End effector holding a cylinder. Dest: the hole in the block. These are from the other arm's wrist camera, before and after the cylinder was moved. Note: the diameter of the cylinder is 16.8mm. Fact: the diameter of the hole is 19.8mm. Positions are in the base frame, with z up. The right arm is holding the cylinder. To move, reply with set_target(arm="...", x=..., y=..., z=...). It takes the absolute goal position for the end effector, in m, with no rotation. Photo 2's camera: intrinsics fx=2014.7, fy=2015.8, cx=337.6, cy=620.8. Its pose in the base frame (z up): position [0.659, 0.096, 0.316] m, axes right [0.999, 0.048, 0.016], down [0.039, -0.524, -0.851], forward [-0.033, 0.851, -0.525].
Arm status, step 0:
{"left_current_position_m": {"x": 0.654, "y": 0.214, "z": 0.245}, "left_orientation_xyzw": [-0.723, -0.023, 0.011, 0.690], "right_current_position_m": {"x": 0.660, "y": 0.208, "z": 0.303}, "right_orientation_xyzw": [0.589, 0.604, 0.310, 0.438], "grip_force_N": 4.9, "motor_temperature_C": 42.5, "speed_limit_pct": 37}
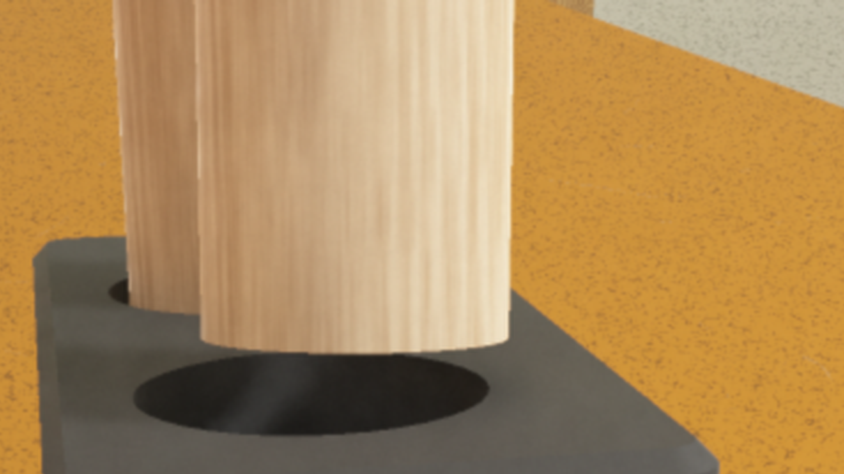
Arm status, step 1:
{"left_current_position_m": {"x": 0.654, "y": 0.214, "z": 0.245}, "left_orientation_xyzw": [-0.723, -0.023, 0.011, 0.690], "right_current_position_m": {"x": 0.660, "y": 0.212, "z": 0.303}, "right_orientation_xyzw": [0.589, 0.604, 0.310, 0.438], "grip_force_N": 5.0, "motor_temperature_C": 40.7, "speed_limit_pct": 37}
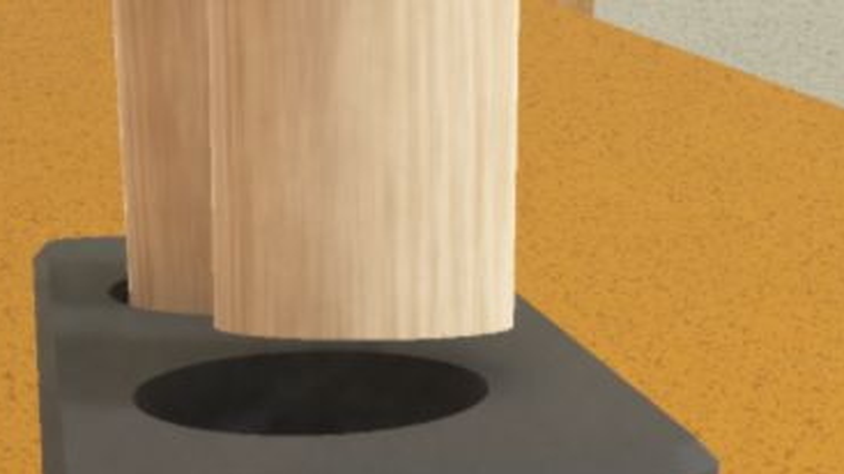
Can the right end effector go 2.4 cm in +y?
set_target(arm="right", x=0.660, y=0.236, z=0.303)
